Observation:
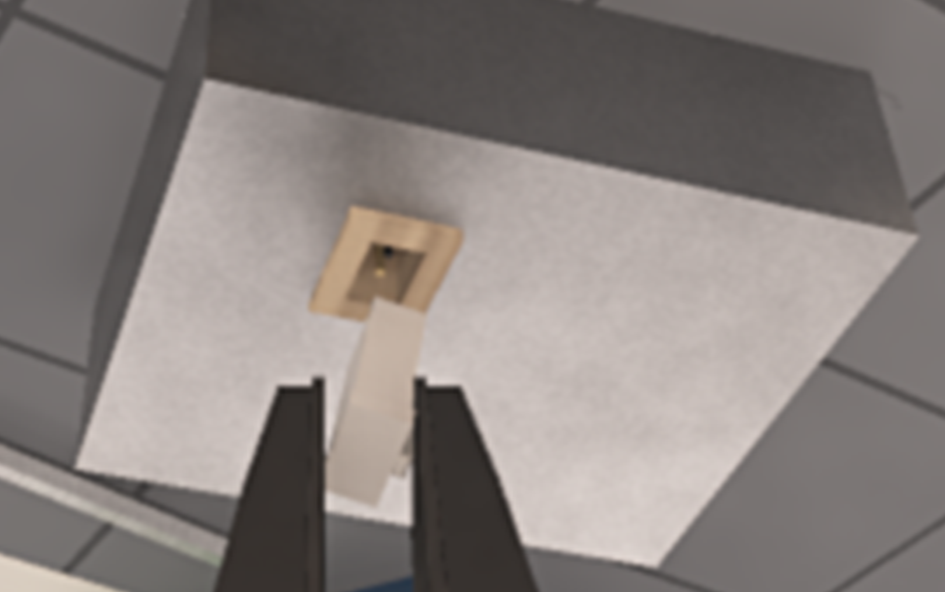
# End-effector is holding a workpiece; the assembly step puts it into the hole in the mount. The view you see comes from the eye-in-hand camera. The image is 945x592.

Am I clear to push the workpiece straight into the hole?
Not yet. Tilt the workpiece's back end 7° right and 18° to the far side, pivoting on its tip. Shift the workpiece 5.1 mm to the near side. Then push it straight in.

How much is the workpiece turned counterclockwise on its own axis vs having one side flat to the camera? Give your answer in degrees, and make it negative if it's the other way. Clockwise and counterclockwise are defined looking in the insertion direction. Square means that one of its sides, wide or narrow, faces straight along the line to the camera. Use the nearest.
-9

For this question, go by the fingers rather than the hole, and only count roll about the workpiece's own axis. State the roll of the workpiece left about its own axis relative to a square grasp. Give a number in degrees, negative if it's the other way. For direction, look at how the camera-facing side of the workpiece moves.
-18
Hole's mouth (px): x=384, y=276
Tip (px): x=387, y=338
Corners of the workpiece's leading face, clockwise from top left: x=375, y=295, x=427, y=312, x=399, y=379, x=349, y=362
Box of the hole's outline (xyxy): [344, 241, 426, 309]
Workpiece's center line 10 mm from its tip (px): x=374, y=400
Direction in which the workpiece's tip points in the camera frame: [0.14, -0.50, 0.85]
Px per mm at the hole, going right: 11.0
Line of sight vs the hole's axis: 49°
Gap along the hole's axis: 3.0 mm
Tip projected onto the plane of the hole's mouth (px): x=387, y=312
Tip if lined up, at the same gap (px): x=385, y=301
